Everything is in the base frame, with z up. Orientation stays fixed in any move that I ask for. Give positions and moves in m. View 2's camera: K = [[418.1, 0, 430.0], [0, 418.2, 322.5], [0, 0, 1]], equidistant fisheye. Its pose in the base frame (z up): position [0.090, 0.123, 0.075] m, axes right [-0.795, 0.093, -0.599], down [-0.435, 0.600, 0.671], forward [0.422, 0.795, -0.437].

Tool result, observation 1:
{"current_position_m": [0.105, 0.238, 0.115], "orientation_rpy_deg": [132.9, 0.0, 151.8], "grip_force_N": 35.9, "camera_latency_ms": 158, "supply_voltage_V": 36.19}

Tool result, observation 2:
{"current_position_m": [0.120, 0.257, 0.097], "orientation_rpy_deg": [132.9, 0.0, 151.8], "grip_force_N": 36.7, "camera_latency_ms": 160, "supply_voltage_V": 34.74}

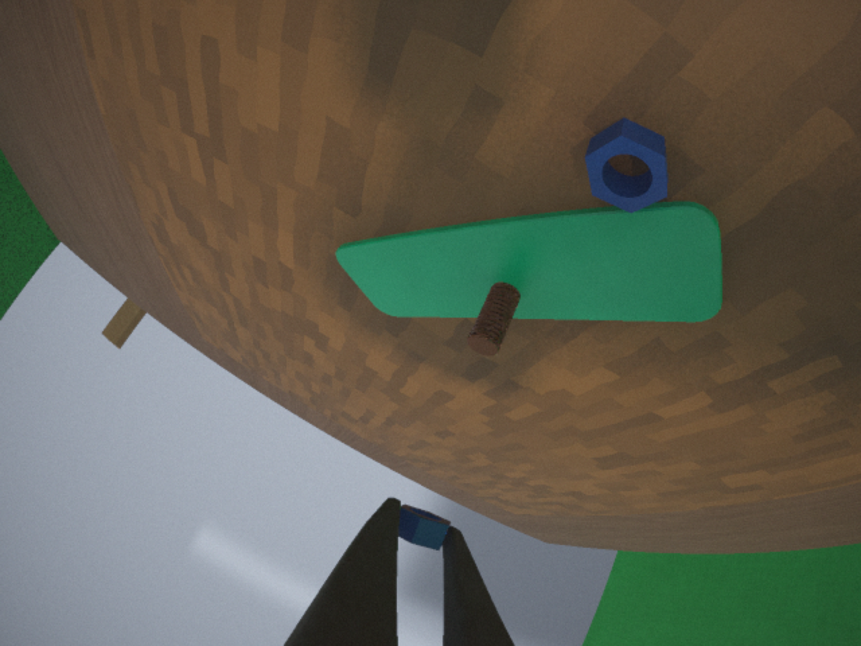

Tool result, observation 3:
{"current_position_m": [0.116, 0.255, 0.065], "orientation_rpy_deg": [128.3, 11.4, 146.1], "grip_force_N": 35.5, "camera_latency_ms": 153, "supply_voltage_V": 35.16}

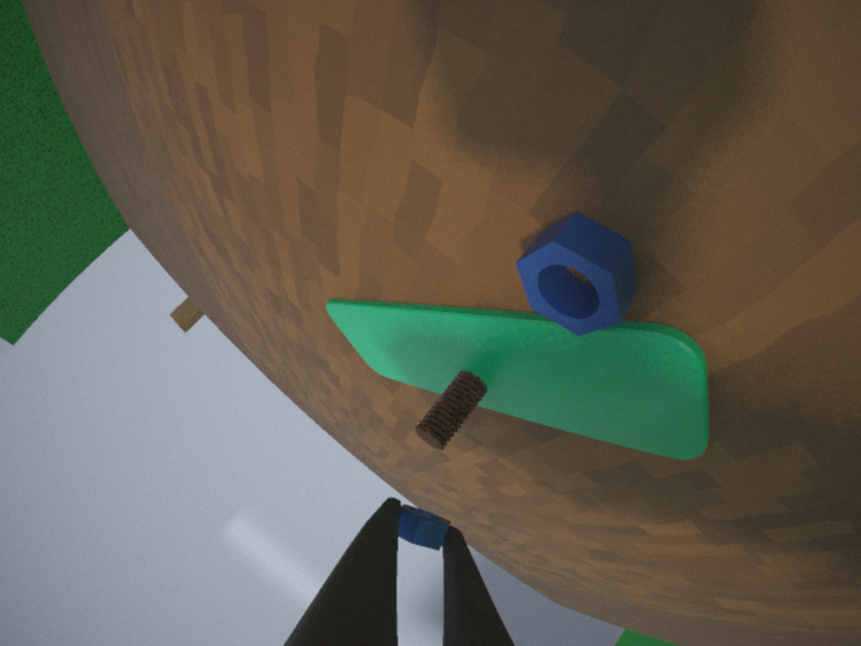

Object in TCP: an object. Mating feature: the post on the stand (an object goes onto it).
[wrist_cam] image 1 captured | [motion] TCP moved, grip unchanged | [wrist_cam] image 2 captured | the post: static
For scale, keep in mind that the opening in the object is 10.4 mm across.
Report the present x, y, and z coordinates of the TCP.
[0.116, 0.255, 0.065]
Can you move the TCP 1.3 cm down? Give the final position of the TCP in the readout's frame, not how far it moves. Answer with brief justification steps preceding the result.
Now at [0.116, 0.255, 0.065]
Move by [0.000, 0.000, -0.013]
x: 0.116 + 0.000 = 0.116
y: 0.255 + 0.000 = 0.255
z: 0.065 - 0.013 = 0.052
Final answer: [0.116, 0.255, 0.052]
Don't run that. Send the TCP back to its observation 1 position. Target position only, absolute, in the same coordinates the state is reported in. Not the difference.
[0.105, 0.238, 0.115]
